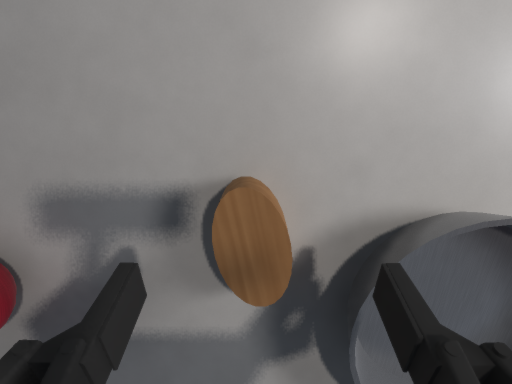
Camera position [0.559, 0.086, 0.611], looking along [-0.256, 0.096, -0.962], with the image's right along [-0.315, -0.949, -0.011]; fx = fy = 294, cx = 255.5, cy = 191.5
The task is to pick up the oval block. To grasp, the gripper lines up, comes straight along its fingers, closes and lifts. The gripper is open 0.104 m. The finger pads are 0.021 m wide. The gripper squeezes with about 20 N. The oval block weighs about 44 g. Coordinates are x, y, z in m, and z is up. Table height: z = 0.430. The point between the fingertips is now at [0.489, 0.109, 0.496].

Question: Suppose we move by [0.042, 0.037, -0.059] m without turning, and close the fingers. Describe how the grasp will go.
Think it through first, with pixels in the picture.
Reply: Open fingertips: [96, 185] and [265, 184]
Their height above the table: 0.007 m
Way in: a finger hits the oval block at [279, 221].
Answer: A finger hits the oval block on the way in.

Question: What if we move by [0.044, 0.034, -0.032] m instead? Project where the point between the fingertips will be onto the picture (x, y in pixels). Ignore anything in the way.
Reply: [171, 192]

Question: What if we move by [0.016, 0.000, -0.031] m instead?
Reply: [250, 221]

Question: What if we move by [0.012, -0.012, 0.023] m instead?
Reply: [279, 277]

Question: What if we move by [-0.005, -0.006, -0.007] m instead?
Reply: [274, 277]
